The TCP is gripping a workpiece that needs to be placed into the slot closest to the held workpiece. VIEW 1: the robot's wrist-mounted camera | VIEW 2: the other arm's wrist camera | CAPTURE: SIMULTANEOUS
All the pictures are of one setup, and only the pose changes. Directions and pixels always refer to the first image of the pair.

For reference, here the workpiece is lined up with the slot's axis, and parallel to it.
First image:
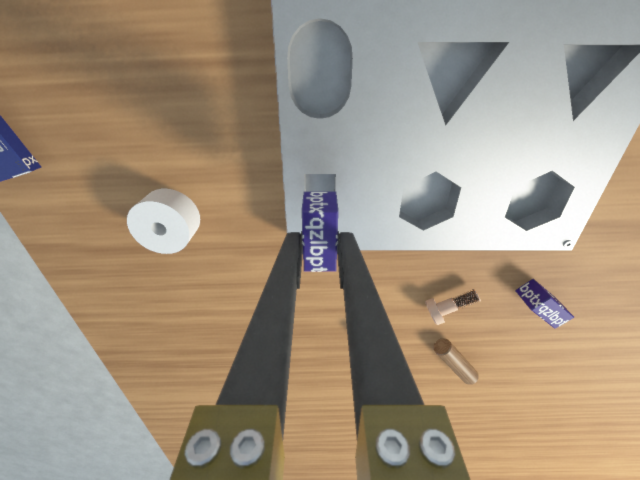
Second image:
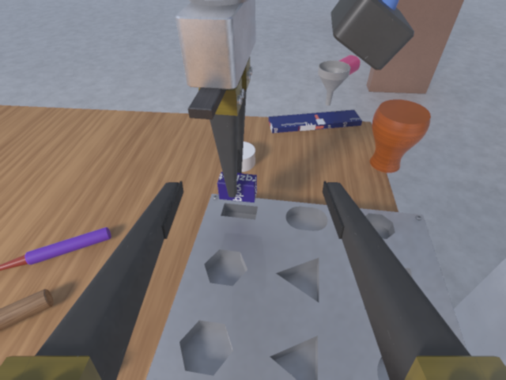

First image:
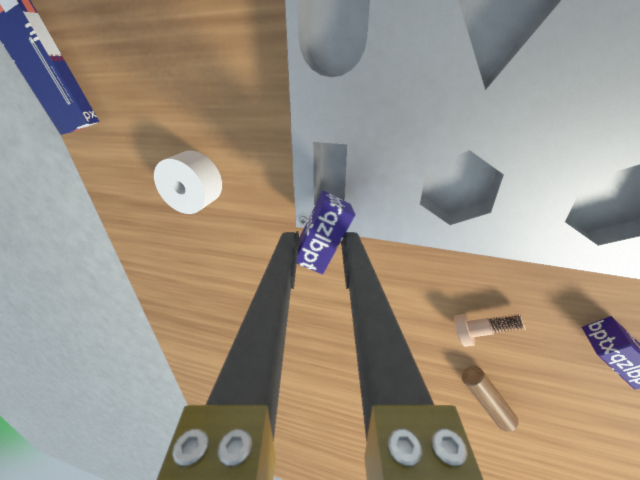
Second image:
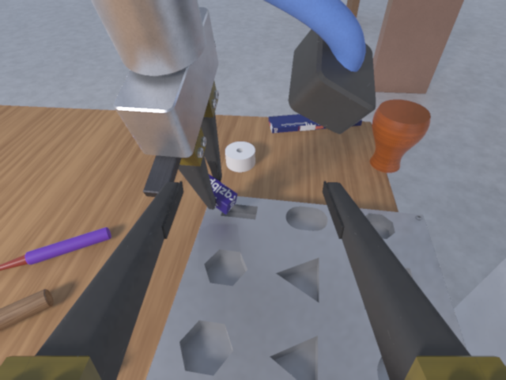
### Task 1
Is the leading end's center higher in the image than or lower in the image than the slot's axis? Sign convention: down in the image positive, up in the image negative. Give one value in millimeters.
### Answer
20
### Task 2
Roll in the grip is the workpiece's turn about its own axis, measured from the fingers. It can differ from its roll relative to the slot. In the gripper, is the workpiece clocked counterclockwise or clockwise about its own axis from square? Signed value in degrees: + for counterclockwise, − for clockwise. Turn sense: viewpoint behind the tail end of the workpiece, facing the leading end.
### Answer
-26
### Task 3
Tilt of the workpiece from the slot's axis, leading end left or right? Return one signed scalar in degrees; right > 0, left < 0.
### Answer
-18
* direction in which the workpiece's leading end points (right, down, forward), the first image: [-0.02, -0.36, 0.93]
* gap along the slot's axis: 13 mm

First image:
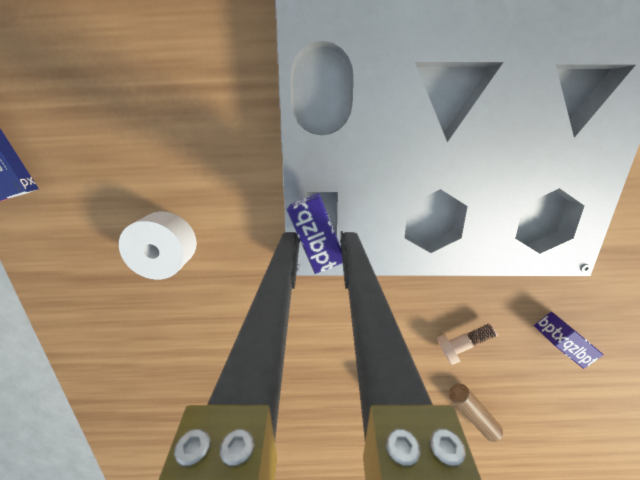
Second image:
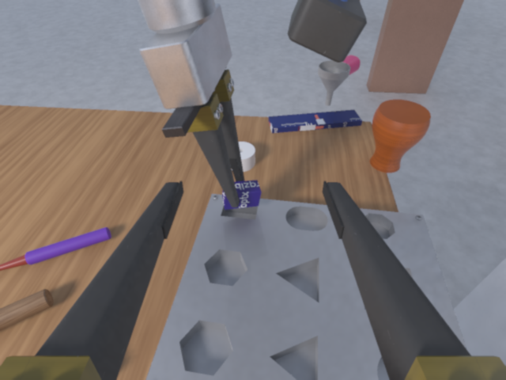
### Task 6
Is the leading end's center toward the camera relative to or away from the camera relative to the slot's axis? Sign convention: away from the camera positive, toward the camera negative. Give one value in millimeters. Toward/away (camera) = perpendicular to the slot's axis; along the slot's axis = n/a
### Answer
-1
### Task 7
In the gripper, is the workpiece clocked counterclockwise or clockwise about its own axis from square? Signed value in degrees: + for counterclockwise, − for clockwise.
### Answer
22
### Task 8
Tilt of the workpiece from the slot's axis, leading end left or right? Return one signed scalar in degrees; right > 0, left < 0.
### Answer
-1
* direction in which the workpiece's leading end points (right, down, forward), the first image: [-0.02, -0.23, 0.97]
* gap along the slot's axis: 10 mm

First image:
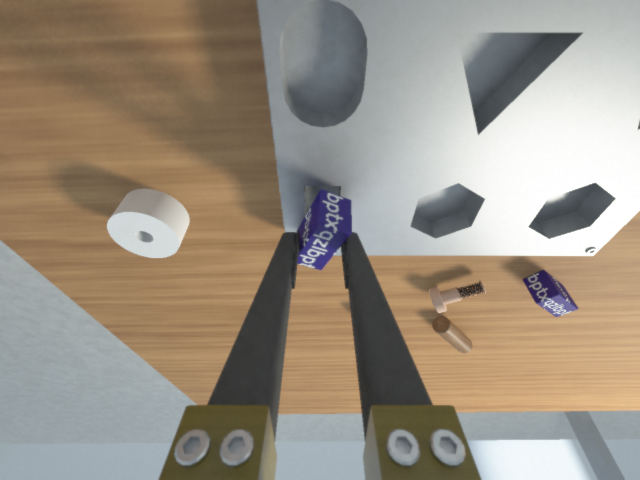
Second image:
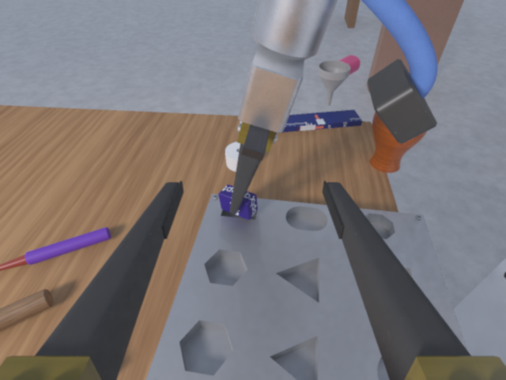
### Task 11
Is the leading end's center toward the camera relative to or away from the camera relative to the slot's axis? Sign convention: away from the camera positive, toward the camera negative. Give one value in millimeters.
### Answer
0
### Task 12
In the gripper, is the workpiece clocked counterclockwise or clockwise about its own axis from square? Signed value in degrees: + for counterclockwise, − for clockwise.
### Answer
-23
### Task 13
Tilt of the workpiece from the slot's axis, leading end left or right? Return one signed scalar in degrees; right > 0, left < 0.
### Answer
3
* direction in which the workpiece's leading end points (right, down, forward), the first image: [0.06, -0.77, 0.63]
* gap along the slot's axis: 2 mm

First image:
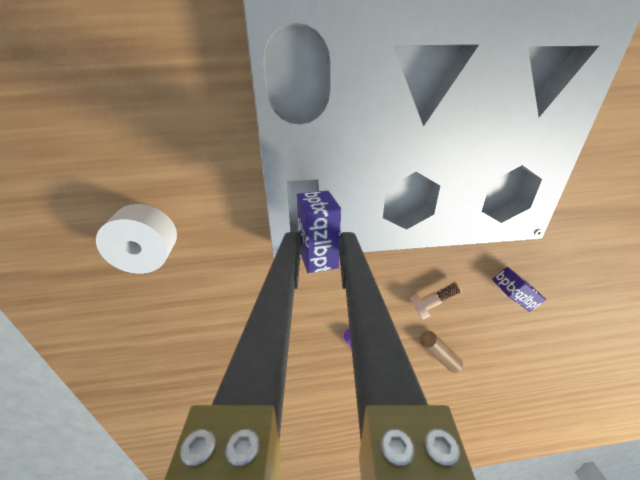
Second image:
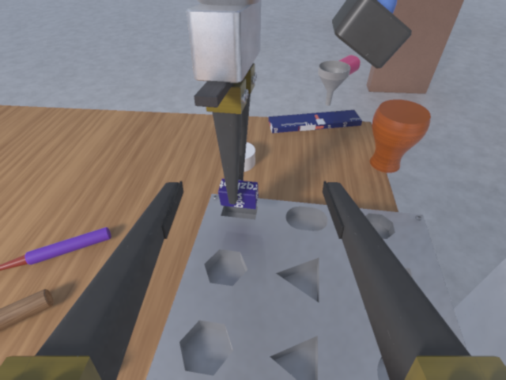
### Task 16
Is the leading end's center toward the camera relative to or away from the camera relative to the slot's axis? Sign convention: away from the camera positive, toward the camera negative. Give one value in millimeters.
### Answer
-1
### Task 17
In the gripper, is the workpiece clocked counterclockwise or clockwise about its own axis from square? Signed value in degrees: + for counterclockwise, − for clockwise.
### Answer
0
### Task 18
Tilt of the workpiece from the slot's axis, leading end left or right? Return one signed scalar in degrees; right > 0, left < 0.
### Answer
-8
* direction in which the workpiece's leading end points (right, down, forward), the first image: [-0.25, -0.51, 0.82]
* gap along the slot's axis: 17 mm
